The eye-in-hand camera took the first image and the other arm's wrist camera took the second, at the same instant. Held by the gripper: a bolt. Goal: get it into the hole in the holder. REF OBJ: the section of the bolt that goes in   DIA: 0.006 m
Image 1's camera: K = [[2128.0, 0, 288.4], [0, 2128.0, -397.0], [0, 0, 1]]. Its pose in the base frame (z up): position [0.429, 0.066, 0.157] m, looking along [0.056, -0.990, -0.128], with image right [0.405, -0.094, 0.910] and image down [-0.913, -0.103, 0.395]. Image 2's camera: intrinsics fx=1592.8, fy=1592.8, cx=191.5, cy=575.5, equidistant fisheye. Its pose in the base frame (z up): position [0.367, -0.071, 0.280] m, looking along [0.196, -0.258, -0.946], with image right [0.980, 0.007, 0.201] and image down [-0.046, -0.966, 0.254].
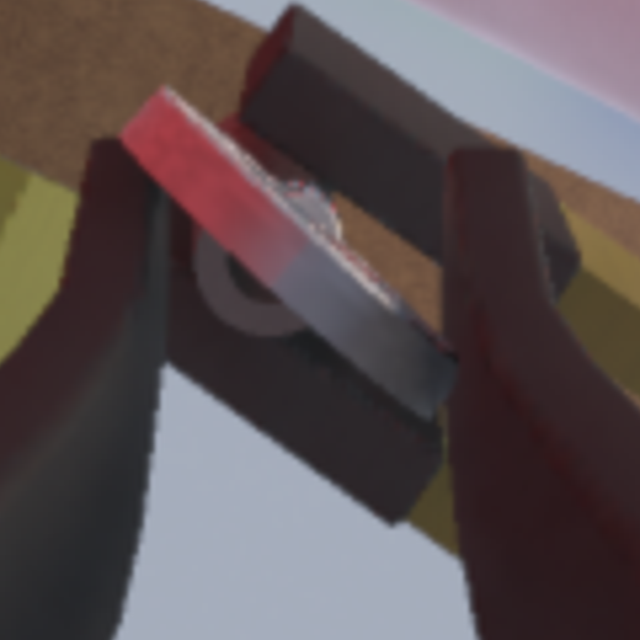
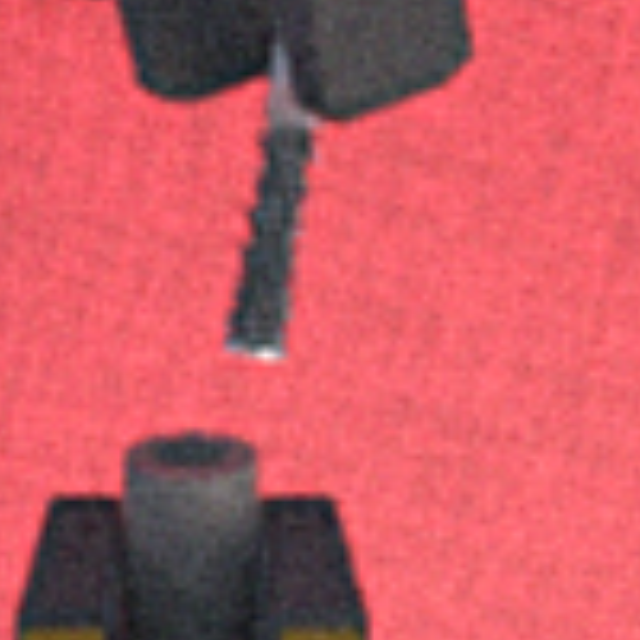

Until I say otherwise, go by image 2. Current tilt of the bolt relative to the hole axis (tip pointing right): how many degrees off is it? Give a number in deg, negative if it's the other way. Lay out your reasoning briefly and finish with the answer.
Tip at x=251, y=353
10 mm back along its center line: x=273, y=231
If it were straight, that would be at x=251, y=232
The difference has a component of 22.3 px right
At about 12.67 px/mm, that's 22.3 / 12.67 = 1.8 mm
Its rear end leans asin(1.8 / 10) = 10° that way, so its tip points left
Answer: -10
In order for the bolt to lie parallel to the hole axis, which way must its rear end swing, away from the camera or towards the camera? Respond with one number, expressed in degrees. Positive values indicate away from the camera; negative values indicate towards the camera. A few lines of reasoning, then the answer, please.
If it were straight, the bolt would be seen about 72° from end-on
It's seen about 84° from end-on
Its rear end leans 84 - 72 = 12° away from the camera, so its tip points towards the camera
Answer: -12
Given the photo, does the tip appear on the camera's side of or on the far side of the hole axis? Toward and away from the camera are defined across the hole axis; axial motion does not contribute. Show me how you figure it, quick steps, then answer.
Image 2: tip at x=251, y=353, hole at x=190, y=453
Image 1: tip at x=294, y=224, hole at x=270, y=260
Let g be the gap along the axis, d the offset away from image 2's camera, and s the offset to the right in image 2
s ≈ 5.0 mm
In image 2 it looks 8.0 mm out along the axis: 0.93 g + 0.36 d - 0.01 s = 8.0
In image 1 it looks -2.2 mm out along the axis: 0.31 g - 0.65 d - 0.7 s = -2.2
Solving: g = 8.0 mm, d = 1.8 mm
Answer: far side
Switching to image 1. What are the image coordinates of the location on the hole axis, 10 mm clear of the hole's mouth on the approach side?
x=276, y=307
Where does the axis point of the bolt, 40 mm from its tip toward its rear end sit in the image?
x=292, y=258
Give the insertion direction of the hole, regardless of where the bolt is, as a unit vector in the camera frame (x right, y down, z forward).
[-0.05, -0.02, 1.00]
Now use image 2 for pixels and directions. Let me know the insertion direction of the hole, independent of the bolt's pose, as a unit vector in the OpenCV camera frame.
[0.01, 0.90, 0.43]
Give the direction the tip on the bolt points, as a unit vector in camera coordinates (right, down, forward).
[-0.17, 0.95, 0.25]
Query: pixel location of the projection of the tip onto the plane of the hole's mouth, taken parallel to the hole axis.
x=251, y=445
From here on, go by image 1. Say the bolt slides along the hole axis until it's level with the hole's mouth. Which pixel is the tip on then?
x=289, y=191
